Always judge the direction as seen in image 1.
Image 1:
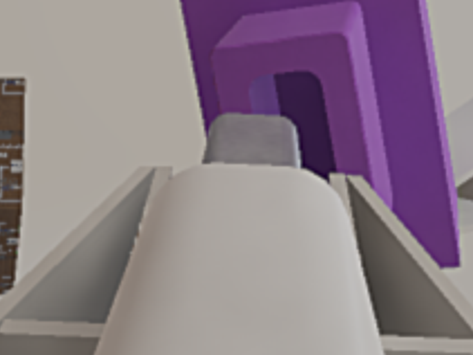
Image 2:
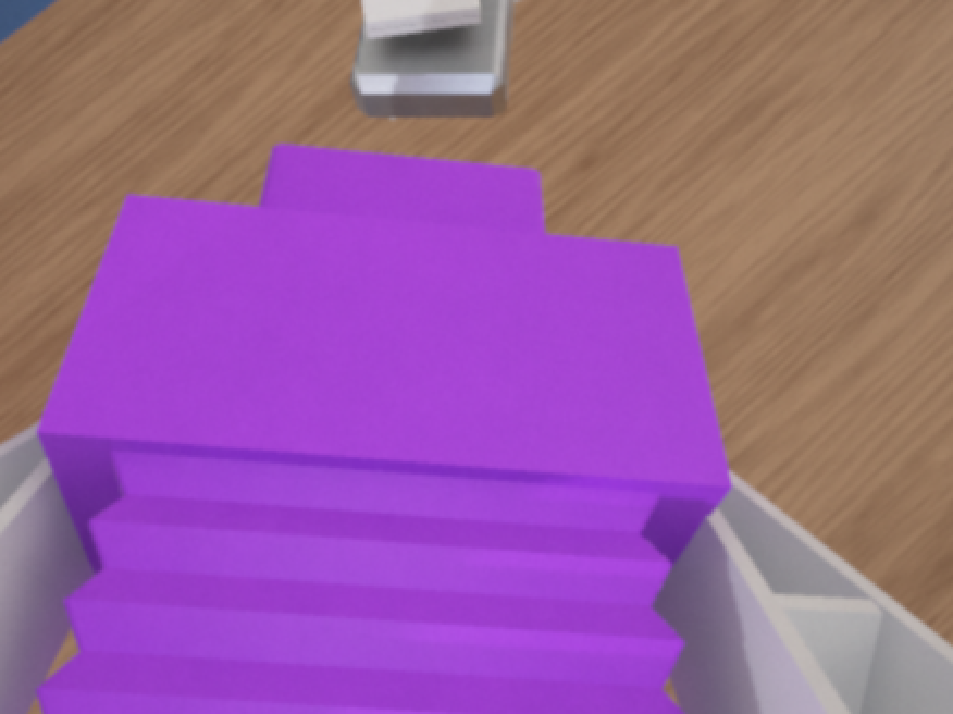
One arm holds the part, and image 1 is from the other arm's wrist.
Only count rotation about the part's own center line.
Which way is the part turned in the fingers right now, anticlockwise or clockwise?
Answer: Anticlockwise
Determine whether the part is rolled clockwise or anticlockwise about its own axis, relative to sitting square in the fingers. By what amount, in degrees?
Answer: Anticlockwise, 2 degrees
